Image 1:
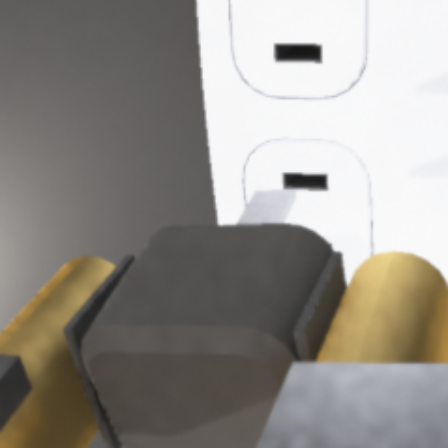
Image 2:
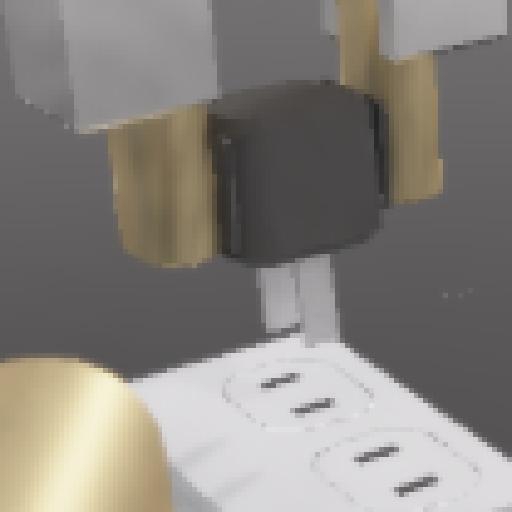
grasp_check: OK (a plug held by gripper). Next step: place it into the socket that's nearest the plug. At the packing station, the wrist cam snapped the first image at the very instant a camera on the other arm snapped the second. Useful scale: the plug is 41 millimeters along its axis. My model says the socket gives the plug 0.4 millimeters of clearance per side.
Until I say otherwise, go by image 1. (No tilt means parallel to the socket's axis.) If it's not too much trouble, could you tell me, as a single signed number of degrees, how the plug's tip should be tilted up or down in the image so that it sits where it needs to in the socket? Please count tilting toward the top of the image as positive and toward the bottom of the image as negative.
-5.8°
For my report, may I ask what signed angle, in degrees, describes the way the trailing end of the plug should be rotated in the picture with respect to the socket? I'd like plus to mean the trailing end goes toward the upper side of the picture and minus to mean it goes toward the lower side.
+5.8°
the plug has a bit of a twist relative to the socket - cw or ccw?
ccw
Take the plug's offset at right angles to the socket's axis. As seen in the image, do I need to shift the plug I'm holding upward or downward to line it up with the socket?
downward
